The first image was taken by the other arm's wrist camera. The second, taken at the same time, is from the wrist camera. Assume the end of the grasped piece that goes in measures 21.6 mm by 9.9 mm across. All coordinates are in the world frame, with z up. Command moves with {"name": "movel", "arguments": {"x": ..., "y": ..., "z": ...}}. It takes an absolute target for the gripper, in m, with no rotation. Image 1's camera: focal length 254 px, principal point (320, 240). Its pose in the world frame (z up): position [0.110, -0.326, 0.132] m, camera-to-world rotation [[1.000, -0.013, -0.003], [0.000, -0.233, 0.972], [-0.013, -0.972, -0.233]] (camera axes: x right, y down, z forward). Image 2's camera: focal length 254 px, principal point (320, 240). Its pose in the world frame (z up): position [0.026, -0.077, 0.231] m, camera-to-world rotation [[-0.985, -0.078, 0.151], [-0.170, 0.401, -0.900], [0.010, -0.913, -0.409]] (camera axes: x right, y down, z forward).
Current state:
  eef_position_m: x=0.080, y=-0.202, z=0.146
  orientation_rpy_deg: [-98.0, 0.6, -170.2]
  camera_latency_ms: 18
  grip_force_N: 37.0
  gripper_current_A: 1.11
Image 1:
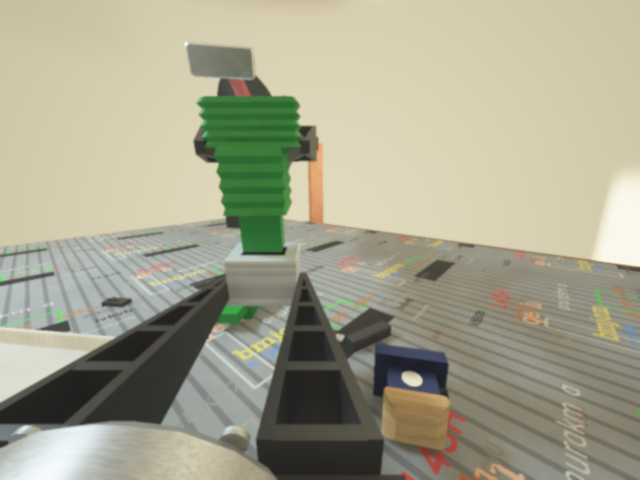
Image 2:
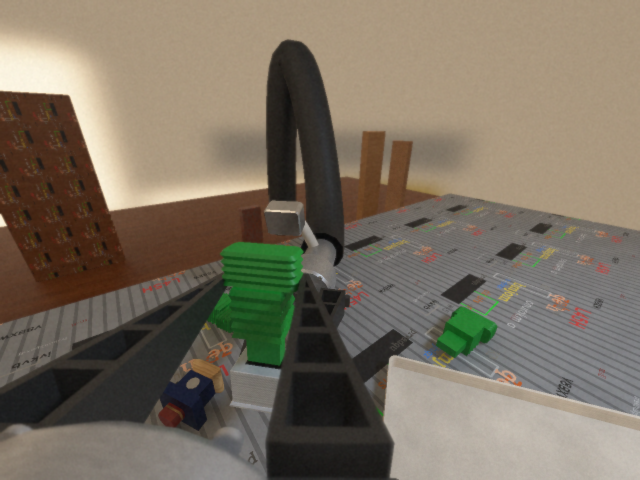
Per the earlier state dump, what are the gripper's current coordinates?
x=0.080, y=-0.202, z=0.146

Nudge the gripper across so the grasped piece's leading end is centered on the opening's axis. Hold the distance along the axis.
{"name": "movel", "arguments": {"x": 0.080, "y": -0.202, "z": 0.146}}
